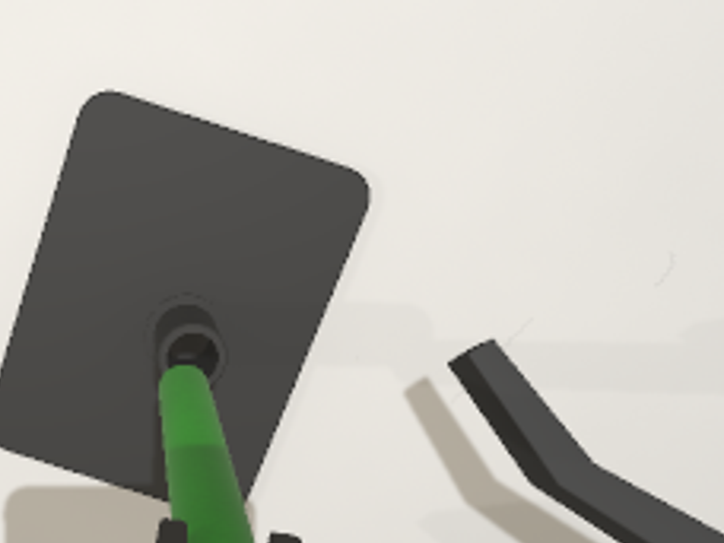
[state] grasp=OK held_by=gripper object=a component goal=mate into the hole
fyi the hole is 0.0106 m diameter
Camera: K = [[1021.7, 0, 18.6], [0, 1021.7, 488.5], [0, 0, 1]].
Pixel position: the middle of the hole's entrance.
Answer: [192, 358]

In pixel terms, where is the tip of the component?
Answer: [183, 389]

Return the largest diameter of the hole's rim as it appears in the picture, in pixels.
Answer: 53 px

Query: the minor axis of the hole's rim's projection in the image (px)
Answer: 50 px

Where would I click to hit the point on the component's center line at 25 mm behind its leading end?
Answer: [190, 422]

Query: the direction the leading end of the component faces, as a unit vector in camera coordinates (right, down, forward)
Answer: [0.10, -0.33, 0.94]

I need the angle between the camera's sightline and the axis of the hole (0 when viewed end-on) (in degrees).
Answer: 12.7°

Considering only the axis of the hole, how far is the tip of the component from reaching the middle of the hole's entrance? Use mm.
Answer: Can't tell exactly when looking along the axis: roughly 0 to 12 mm. A look from the side would help.

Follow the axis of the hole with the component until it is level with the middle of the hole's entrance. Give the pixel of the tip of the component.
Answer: [182, 385]

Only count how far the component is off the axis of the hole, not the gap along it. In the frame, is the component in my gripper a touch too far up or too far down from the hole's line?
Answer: down

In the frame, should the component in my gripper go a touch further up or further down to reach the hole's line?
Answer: up

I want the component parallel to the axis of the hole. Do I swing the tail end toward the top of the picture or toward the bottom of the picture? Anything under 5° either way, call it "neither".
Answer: neither

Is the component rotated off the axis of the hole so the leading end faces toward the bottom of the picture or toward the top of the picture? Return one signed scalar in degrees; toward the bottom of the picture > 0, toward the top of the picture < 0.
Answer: -0.2

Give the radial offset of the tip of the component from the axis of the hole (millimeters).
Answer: 6 mm
